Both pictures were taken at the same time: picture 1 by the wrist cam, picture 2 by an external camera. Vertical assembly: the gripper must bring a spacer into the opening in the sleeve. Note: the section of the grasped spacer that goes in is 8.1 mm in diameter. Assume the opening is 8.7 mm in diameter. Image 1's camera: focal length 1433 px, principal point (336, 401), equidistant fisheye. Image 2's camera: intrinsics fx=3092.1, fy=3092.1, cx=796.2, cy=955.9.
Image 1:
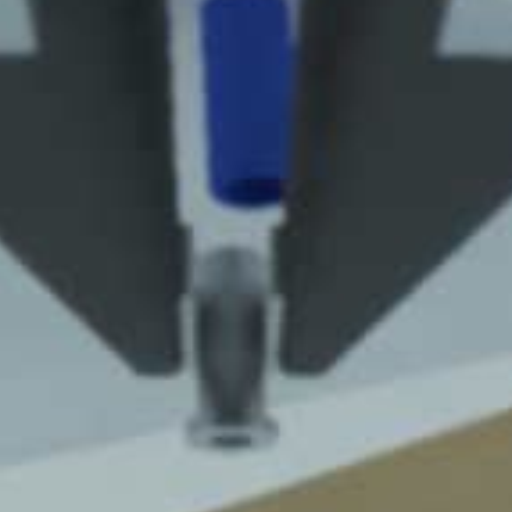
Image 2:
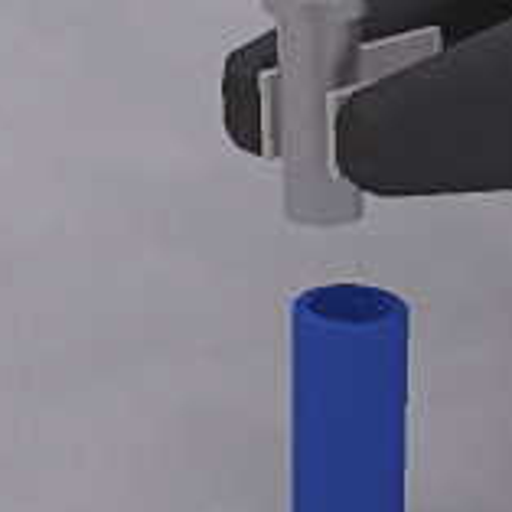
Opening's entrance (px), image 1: (256, 191)
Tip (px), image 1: (230, 259)
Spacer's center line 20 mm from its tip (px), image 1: (231, 419)
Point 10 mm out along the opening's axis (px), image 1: (261, 266)
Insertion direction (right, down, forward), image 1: [-0.08, -0.95, 0.30]
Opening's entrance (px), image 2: (350, 305)
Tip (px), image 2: (323, 213)
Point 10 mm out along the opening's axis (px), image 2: (352, 211)
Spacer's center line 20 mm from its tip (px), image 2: (317, 13)
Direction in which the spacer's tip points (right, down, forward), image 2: [-0.05, 0.85, 0.53]
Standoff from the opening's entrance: 8.8 mm
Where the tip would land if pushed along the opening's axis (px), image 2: (323, 295)
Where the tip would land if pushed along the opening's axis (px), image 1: (226, 194)

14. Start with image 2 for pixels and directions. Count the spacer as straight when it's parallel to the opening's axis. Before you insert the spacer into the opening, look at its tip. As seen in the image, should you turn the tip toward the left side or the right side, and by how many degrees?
The left side, 2 degrees

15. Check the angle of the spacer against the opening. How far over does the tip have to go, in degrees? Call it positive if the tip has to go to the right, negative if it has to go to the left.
-2°

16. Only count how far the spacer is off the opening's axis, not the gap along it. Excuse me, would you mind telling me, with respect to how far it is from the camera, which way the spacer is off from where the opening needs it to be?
Too far from the camera

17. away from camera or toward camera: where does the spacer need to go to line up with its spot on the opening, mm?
toward camera, 2.3 mm

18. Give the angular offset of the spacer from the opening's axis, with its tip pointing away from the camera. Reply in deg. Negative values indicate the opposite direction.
-2

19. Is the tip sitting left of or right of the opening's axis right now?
Left

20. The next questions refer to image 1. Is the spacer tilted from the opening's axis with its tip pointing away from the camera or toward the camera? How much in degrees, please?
0°
